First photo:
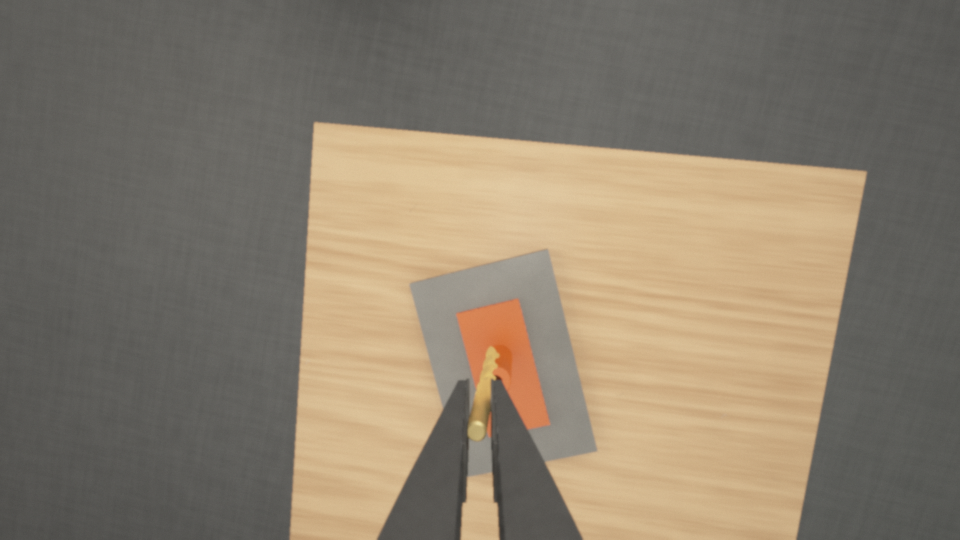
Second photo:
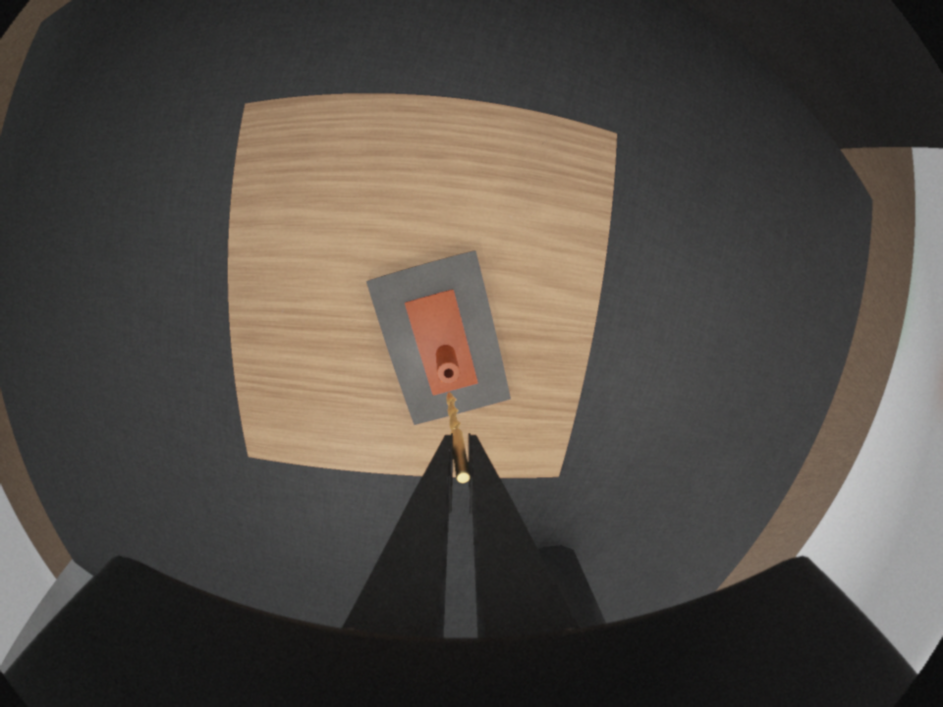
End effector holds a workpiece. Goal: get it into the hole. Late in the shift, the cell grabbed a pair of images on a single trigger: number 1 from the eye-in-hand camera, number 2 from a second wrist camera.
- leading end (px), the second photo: x=450, y=395
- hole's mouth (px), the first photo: x=495, y=381
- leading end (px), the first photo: x=493, y=352
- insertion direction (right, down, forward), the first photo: [0.09, -0.11, 0.99]
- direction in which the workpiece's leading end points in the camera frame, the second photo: [-0.09, -0.30, 0.95]
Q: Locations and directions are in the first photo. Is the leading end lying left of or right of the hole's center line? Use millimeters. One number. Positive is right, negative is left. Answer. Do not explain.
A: -3.3
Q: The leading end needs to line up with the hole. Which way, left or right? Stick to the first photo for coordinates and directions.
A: right
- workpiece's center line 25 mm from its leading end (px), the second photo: x=453, y=415
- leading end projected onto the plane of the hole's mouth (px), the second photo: x=450, y=394
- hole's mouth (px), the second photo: x=448, y=373
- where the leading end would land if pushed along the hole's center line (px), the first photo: x=493, y=351
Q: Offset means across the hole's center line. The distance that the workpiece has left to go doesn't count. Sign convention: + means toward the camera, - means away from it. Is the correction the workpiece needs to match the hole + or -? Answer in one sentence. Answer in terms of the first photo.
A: The correction is -.
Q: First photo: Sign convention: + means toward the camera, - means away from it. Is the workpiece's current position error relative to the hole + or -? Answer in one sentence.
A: The error is +.
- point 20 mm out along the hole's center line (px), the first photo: x=492, y=399
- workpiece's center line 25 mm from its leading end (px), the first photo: x=489, y=370
